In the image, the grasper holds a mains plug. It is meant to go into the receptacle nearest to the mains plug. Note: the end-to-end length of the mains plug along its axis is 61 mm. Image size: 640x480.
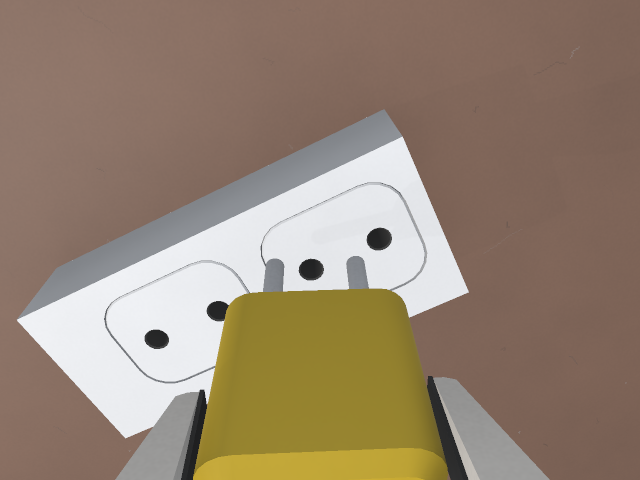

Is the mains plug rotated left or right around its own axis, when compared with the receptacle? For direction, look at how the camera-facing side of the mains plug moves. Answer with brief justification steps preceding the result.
Across its leading end, its midline runs from [266, 265] to [364, 262]
Matched to the receptacle, that would run from [272, 281] to [359, 245]
So it's rolled about 24° right
Answer: right
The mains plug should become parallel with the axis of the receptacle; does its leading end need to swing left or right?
left
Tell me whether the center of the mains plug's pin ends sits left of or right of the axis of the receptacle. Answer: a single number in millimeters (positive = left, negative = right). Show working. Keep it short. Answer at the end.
Leading end at [315, 263], receptacle at [345, 254]
Gap along the axis ≈ 8.1 mm
Pushed straight in, it lands at [313, 247]
Its miss has a component of 29.9 px left
Scale that way ≈ 3.97 px/mm
Offset = 29.9 / 3.97 = 7.5 mm
Answer: 7.5
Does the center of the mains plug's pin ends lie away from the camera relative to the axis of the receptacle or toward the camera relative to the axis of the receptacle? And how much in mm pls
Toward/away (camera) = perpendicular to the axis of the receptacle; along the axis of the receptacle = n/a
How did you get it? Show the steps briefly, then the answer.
Leading end at [315, 263], receptacle at [345, 254]
Gap along the axis ≈ 8.1 mm
Pushed straight in, it lands at [313, 247]
Its miss has a component of 11.0 px toward the camera
Scale that way ≈ 3.5 px/mm
Offset = 11.0 / 3.5 = 3.1 mm
Answer: toward, 3.1 mm
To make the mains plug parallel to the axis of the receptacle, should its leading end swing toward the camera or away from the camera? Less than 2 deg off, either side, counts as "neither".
away
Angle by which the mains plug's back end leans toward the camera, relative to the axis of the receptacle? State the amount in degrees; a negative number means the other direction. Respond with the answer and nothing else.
-4
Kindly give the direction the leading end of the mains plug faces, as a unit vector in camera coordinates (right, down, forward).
[-0.04, -0.51, 0.86]
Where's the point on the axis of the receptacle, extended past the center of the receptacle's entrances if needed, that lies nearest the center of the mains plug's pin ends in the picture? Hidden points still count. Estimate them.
[348, 270]
